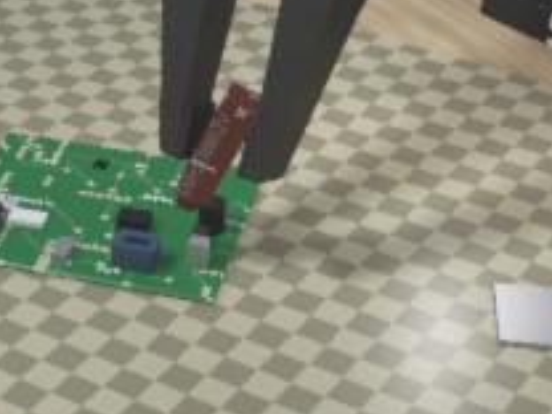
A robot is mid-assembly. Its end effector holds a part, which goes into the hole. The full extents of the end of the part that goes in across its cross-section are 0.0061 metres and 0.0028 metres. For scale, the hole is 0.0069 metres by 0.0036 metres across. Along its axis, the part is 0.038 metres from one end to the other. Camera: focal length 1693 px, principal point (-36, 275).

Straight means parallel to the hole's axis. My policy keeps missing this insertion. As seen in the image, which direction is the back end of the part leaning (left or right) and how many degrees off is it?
Right, 20.3 degrees

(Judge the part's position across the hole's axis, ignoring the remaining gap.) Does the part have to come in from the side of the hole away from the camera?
Yes

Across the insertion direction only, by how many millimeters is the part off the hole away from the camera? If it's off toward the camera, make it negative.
+2.7 mm

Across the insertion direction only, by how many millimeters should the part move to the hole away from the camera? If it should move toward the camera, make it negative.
-2.7 mm

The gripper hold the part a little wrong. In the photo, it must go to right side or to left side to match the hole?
Left side

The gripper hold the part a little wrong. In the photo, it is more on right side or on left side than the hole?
Right side

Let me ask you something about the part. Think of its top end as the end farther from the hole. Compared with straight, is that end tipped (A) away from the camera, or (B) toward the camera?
B

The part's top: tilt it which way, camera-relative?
Away from the camera.

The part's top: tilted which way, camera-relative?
Toward the camera.
